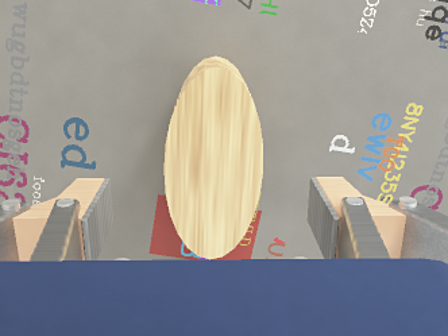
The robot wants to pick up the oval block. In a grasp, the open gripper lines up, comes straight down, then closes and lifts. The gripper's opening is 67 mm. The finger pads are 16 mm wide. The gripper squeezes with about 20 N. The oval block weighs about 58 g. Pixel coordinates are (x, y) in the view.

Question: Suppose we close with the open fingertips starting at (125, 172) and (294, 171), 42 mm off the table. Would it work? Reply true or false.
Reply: false
